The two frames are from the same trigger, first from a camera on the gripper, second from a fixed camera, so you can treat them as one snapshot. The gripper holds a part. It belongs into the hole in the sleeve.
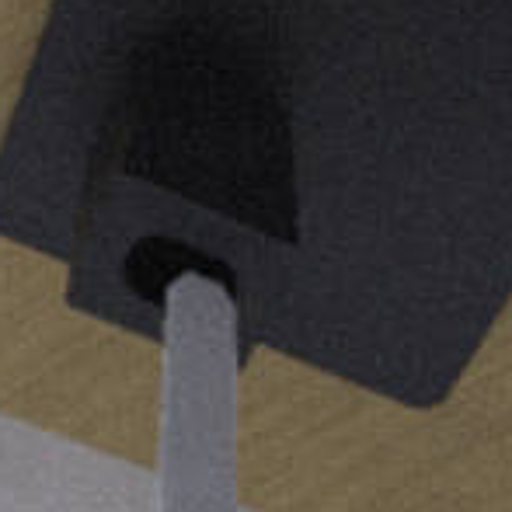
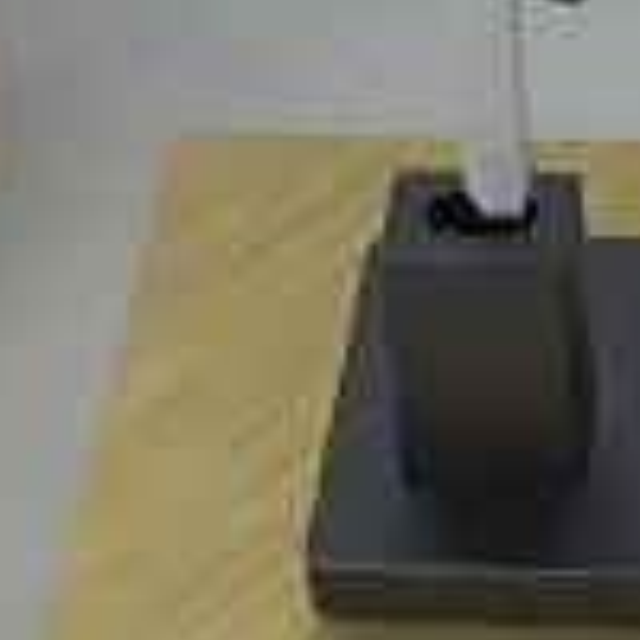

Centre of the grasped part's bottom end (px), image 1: [202, 285]
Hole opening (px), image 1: [181, 279]
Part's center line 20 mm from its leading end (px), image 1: [200, 373]
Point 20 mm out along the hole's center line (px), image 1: [176, 368]
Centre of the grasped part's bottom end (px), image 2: [500, 210]
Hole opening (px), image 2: [480, 213]
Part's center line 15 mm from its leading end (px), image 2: [493, 112]
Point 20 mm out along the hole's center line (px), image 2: [469, 83]
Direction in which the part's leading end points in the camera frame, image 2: [0.02, 0.78, 0.63]
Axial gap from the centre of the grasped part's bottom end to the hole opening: 0.2 mm
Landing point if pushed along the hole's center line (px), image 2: [501, 211]
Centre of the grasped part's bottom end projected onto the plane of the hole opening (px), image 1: [202, 284]

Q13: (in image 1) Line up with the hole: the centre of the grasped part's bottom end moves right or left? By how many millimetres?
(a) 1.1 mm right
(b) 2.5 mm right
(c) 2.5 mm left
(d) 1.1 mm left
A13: c

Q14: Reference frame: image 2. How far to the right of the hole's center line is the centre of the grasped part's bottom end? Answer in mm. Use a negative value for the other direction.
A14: +2.5
